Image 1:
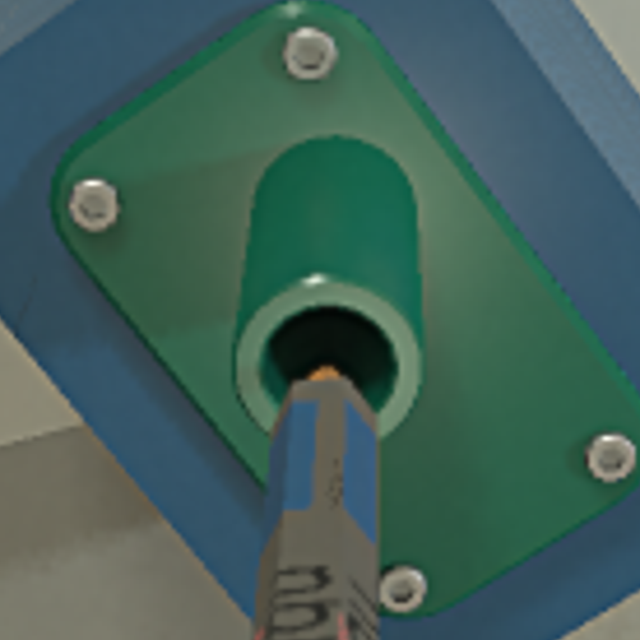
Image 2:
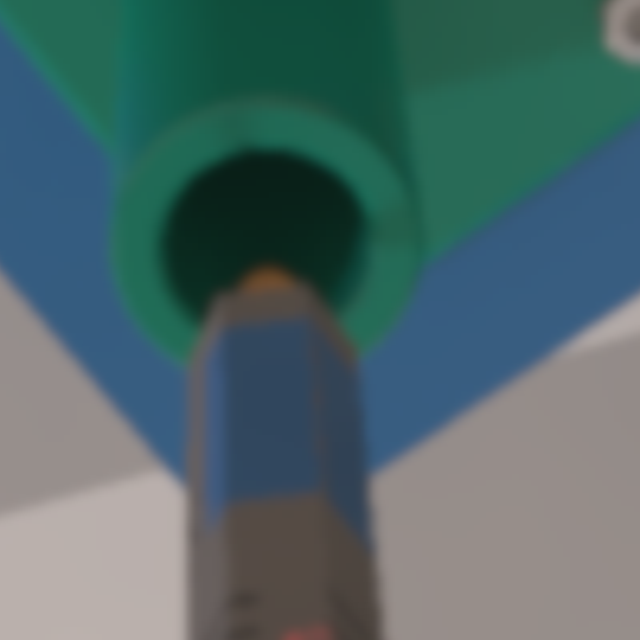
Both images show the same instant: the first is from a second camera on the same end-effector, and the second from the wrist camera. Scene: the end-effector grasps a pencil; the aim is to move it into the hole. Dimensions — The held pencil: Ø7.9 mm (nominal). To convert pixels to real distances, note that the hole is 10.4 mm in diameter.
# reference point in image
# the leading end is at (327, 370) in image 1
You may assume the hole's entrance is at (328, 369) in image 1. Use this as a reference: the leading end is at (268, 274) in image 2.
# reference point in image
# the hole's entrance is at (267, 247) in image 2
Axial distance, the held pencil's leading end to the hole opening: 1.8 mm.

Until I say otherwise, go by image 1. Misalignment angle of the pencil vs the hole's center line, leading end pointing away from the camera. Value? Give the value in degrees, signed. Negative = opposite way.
0
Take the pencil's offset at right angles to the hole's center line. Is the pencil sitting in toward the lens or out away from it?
in
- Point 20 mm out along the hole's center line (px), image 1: (323, 478)
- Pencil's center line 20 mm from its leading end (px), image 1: (322, 480)
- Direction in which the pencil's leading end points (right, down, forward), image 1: [0.02, -0.37, 0.93]
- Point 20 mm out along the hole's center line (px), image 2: (274, 421)
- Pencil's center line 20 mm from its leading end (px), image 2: (276, 452)
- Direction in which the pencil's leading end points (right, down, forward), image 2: [-0.05, -0.37, 0.93]
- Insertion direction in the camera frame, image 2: [-0.04, -0.37, 0.93]
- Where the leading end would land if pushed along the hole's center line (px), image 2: (267, 260)
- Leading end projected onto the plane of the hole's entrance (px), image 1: (327, 361)
